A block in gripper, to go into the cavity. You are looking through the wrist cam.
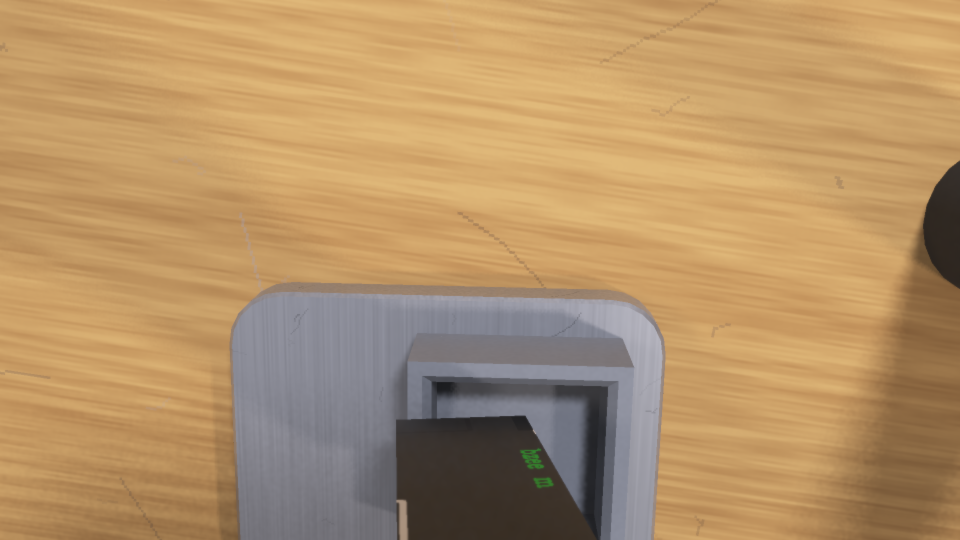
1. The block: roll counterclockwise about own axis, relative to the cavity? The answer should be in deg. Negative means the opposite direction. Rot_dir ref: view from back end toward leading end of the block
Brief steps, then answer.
Across its leading end, its midline runs from x=401, y=482 to x=521, y=477
Matched to the cavity, that would run from x=401, y=480 to x=521, y=478
So it's rolled about 1° counterclockwise
Final answer: 1
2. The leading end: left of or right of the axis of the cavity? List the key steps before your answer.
Leading end at x=461, y=479, cavity at x=517, y=469
Gap along the axis ≈ 4.2 mm
Pushed straight in, it lands at x=463, y=465
Its miss has a component of 54.5 px left
Scale that way ≈ 7.4 px/mm
Offset = 54.5 / 7.4 = 7.4 mm
Final answer: left
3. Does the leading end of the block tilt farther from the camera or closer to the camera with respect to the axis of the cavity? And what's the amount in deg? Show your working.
If it were straight, the block would be seen about 26° from end-on
It's seen about 18° from end-on
Its back end leans 26 - 18 = 8° closer to the camera, so its leading end points farther from the camera
Final answer: 8° farther
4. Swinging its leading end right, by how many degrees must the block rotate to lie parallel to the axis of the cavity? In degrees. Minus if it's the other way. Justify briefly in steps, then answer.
Leading end at x=461, y=479
10 mm back along its center line: x=467, y=505
If it were straight, that would be at x=457, y=516
The difference has a component of 9.7 px right
At about 8.32 px/mm, that's 9.7 / 8.32 = 1.2 mm
Its back end leans asin(1.2 / 10) = 7° that way, so its leading end points left
Final answer: 7
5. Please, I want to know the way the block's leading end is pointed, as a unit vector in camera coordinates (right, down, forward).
[-0.09, -0.09, 0.99]
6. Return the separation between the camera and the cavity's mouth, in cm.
12.8 cm
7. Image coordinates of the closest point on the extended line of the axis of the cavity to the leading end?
x=517, y=483
